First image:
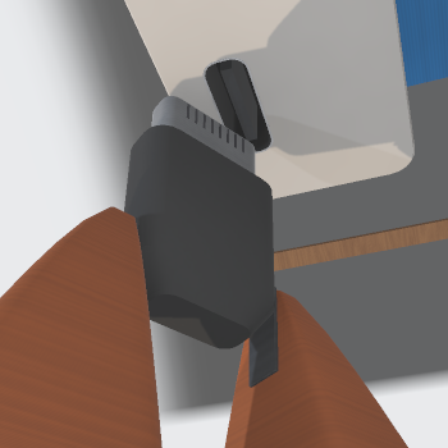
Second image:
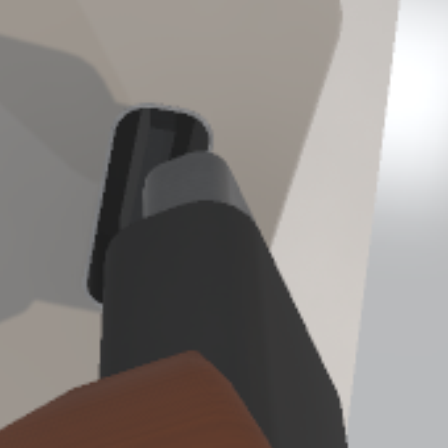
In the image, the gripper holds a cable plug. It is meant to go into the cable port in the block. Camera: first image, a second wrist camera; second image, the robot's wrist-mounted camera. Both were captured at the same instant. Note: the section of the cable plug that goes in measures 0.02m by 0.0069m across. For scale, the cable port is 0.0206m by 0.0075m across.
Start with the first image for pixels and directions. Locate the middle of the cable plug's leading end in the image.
[205, 132]
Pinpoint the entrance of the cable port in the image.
[239, 109]
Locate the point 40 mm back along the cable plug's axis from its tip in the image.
[198, 313]
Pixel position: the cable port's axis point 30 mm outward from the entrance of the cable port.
[238, 236]
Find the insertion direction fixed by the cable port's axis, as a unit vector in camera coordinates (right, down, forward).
[-0.01, -0.86, 0.50]
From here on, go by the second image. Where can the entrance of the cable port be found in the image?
[144, 216]
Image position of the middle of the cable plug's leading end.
[224, 251]
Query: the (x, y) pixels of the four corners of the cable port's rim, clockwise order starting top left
[120, 101], [215, 117], [165, 314], [82, 303]
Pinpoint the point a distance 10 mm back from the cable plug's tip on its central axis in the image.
[229, 334]
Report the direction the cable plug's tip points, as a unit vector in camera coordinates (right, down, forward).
[0.00, -0.71, 0.70]
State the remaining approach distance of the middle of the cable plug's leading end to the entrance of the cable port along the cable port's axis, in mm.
3.4 mm
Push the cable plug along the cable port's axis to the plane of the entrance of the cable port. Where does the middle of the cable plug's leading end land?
[222, 226]
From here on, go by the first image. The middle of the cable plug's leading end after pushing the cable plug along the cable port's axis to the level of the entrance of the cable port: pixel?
[205, 119]
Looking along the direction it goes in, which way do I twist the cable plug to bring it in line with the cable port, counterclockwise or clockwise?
Twist it 35° clockwise.
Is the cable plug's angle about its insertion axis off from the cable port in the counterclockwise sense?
Yes.
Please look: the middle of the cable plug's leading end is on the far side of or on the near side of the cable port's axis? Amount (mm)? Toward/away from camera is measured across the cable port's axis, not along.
Far side, 2.4 mm
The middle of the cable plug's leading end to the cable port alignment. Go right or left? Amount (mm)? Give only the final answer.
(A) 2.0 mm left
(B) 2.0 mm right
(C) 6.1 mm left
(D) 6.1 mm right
D
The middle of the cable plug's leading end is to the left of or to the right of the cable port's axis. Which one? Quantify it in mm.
Left, 6.1 mm
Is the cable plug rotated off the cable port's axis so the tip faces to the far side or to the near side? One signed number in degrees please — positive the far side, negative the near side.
0
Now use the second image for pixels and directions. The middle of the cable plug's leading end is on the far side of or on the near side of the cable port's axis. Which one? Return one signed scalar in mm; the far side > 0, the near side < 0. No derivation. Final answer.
1.2
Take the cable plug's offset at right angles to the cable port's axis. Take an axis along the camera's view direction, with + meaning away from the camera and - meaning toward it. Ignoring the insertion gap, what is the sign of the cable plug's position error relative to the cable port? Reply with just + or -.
+
